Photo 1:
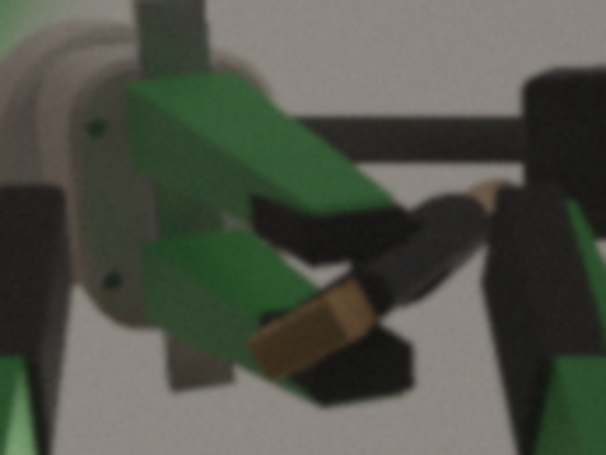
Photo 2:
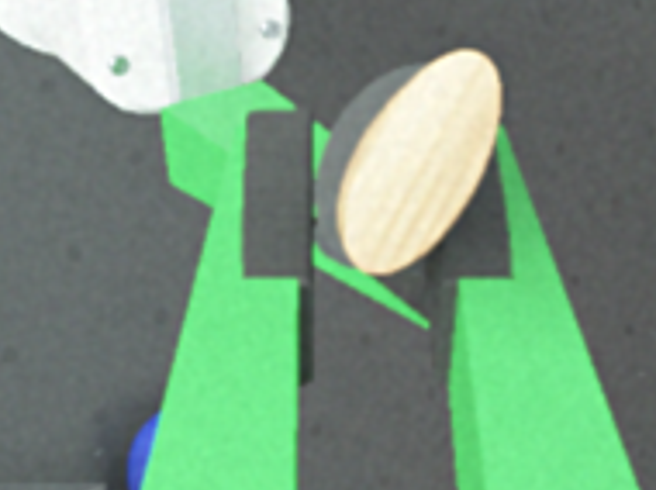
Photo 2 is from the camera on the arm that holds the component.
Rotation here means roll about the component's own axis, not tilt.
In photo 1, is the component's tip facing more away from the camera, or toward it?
toward

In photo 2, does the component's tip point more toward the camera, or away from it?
away

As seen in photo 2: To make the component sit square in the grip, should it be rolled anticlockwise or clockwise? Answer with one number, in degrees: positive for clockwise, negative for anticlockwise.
-29

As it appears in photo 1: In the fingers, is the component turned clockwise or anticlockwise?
anticlockwise

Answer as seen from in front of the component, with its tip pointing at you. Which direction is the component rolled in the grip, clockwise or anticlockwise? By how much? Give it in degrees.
29 deg anticlockwise
